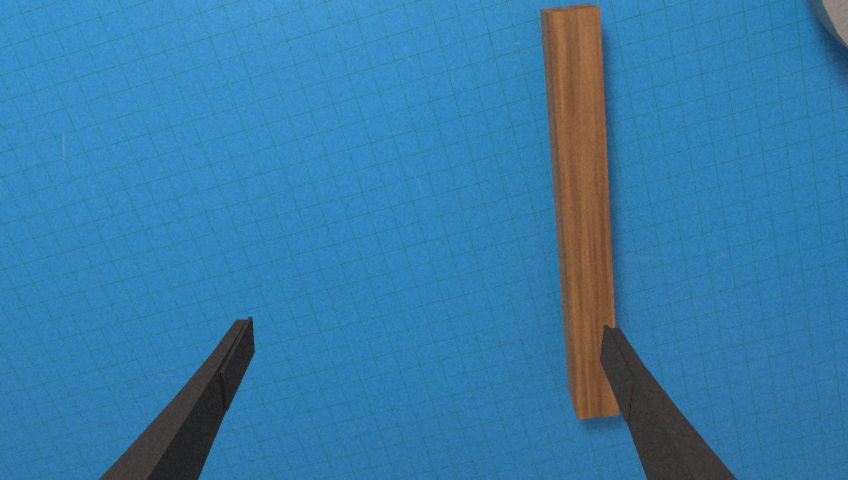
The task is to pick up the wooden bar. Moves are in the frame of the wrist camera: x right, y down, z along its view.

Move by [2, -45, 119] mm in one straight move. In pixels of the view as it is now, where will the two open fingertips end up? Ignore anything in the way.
[330, 176] and [531, 180]

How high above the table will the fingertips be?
48 mm

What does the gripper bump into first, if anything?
Nothing

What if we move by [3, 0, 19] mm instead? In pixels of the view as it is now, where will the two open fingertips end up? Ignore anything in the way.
[281, 324] and [593, 331]

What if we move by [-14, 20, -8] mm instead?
[176, 435] and [543, 444]

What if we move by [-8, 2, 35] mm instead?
[254, 323] and [541, 330]
